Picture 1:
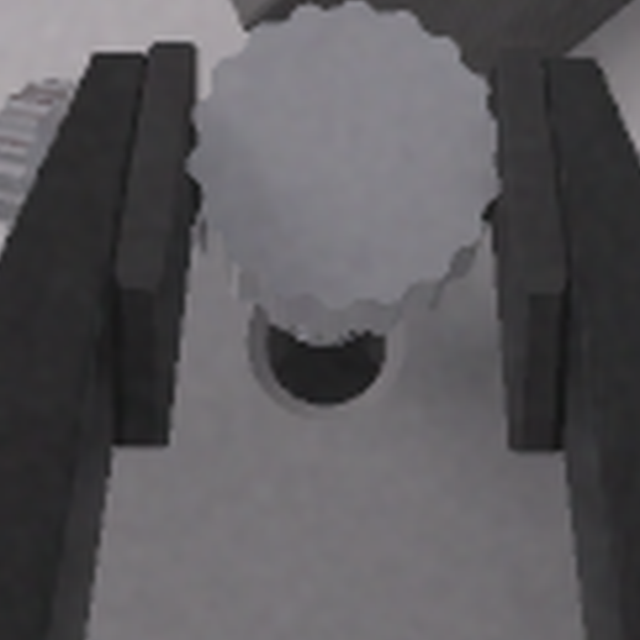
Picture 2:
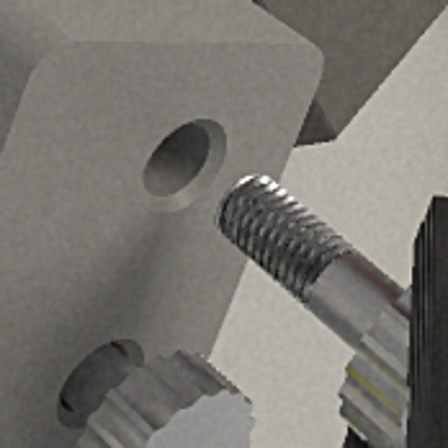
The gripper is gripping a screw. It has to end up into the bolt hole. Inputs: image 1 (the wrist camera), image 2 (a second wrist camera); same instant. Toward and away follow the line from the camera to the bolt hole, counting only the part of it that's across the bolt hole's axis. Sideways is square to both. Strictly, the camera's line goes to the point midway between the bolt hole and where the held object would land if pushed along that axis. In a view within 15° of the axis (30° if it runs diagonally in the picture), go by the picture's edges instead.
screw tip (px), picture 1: (325, 292)
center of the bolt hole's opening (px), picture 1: (326, 339)
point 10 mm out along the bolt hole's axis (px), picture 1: (326, 293)
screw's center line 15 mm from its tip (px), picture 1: (337, 213)
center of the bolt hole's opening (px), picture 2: (184, 166)
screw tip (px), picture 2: (242, 202)
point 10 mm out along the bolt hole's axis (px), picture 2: (264, 230)
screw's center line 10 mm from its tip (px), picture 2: (324, 273)
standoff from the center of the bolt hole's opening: 6.1 mm
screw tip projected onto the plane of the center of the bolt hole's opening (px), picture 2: (194, 164)
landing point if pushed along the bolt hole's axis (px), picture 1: (325, 320)
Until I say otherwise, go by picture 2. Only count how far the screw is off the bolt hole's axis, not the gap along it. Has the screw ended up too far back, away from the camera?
Yes
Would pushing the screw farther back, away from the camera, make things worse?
Yes
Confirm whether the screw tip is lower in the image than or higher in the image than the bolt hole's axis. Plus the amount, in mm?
higher, 0.6 mm
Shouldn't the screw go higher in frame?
No
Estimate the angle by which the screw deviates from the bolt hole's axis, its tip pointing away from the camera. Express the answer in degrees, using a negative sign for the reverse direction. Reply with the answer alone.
-1
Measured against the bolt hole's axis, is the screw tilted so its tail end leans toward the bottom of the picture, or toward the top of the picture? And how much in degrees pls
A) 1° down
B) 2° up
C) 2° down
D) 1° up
C
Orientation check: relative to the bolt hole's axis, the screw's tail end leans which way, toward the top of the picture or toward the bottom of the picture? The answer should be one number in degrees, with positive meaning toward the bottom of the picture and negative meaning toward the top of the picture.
+2
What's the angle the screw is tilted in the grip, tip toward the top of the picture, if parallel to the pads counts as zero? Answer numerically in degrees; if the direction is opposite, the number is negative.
+2
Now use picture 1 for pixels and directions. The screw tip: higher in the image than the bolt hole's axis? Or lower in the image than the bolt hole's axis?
higher
